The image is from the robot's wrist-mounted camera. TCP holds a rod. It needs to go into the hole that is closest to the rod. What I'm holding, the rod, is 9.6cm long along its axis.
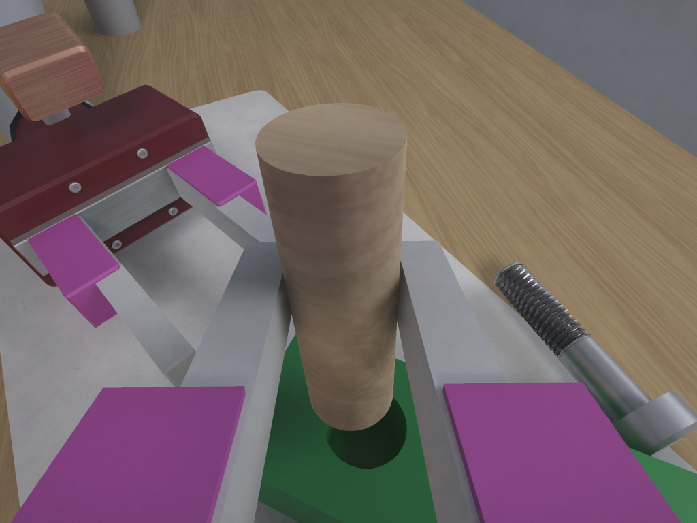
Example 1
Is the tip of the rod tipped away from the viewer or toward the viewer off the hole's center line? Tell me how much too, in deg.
toward, 4°
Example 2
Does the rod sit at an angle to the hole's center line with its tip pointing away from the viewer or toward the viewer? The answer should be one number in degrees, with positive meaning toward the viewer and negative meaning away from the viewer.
+4
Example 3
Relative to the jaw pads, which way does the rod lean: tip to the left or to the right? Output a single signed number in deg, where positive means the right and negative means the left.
+3
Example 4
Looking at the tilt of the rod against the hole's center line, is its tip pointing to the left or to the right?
right
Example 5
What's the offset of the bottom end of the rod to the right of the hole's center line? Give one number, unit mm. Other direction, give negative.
-5.8
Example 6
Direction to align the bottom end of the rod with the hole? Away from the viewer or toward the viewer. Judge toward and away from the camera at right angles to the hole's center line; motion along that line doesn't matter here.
toward
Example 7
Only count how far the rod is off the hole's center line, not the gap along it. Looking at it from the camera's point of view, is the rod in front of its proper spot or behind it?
behind
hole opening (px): (365, 424)
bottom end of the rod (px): (351, 390)
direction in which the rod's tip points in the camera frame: [0.04, 0.72, 0.69]
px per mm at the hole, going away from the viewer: 2.7
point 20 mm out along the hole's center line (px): (367, 401)
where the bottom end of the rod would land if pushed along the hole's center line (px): (350, 412)
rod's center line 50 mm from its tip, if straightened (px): (352, 304)
